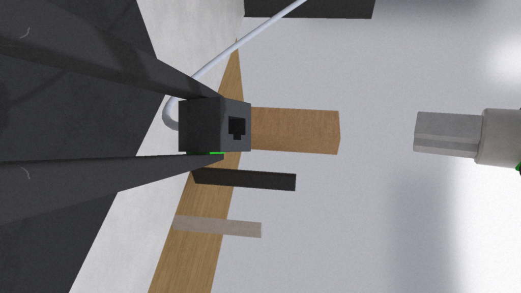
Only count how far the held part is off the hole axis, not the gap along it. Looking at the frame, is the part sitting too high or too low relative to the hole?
Too low

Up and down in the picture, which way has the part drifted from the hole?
Down

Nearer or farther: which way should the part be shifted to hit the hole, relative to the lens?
Farther

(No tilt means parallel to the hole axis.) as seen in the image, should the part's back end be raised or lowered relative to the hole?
it should be raised.

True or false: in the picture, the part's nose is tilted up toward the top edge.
True
